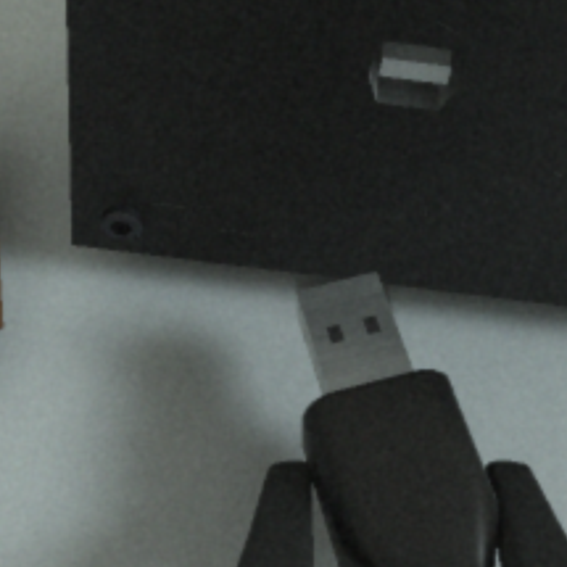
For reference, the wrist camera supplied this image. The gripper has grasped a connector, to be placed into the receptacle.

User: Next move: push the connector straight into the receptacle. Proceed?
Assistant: No. Swing the connector's back end 19.5 degrees left and 5.4 degrees toward the camera, pivoting on its leading end. Turn it 7.2 degrees clockwise, as seen from its back end. Move the connector 6.7 mm right and 20.2 mm toward the camera. Then slide it straight in.
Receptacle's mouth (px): (415, 77)
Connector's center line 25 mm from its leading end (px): (419, 541)
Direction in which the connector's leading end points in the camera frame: [-0.27, -0.73, 0.62]
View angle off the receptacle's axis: 42.7 degrees
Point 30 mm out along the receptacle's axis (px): (413, 347)
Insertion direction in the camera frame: [0.06, -0.70, 0.71]
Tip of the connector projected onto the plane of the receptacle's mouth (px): (340, 218)
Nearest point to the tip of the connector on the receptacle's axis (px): (414, 160)
